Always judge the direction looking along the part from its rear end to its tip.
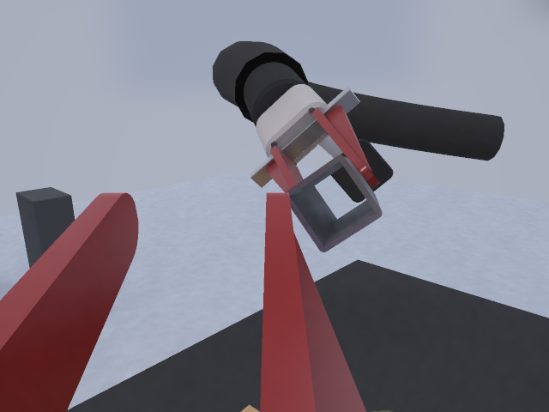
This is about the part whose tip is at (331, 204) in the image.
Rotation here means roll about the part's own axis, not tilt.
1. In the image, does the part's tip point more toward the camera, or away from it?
toward

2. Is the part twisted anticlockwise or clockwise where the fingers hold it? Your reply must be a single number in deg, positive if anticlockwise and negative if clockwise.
5

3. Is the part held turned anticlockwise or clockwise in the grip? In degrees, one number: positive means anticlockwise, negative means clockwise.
5
